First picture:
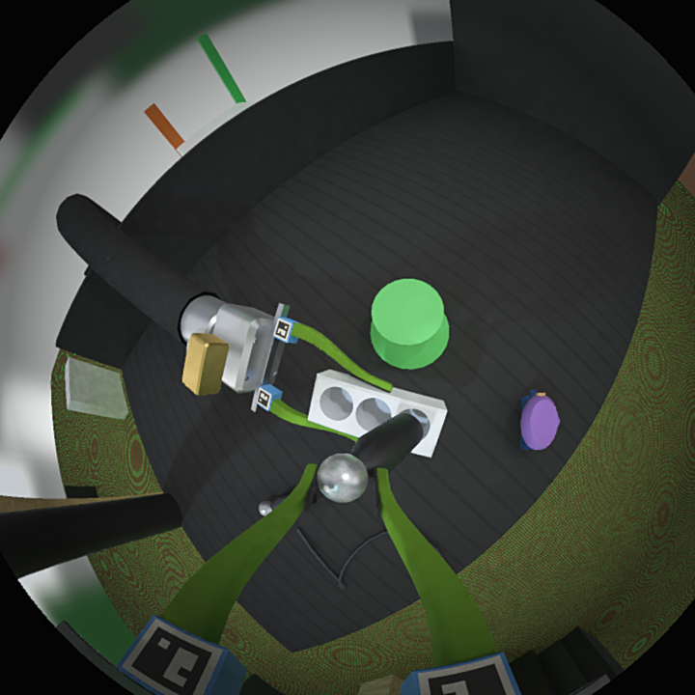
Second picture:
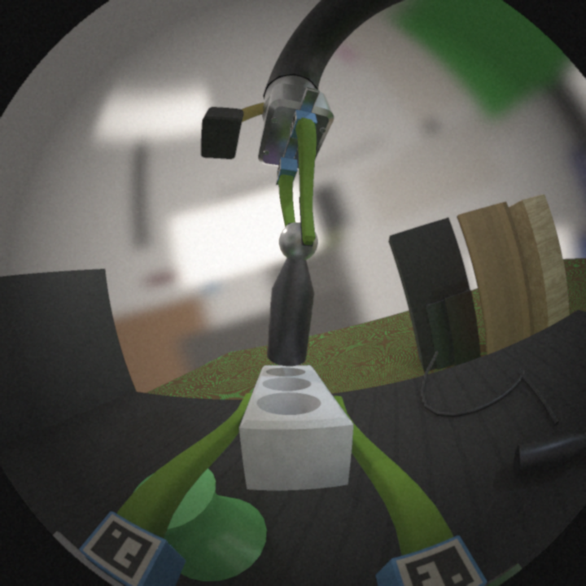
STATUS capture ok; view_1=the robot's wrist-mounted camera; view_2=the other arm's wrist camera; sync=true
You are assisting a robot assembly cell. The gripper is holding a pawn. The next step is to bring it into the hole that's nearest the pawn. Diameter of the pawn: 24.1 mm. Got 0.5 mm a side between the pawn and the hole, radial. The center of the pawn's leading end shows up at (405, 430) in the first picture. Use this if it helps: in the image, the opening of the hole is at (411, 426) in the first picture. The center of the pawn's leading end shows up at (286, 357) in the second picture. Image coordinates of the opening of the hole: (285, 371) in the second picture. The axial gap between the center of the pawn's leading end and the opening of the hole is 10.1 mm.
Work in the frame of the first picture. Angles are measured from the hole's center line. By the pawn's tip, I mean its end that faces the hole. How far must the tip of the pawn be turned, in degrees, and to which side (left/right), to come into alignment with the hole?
19.4 degrees, left
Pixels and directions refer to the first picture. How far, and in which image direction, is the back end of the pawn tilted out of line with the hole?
19.4° to the left
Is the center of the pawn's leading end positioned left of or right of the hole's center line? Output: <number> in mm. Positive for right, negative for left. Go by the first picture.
-3.5
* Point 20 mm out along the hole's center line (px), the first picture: (410, 437)
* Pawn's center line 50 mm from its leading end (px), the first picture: (365, 461)
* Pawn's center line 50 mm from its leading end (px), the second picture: (294, 275)
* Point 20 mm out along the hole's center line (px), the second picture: (285, 340)
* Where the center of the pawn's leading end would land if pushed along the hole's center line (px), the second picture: (286, 372)
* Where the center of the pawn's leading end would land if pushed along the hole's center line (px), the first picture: (406, 425)
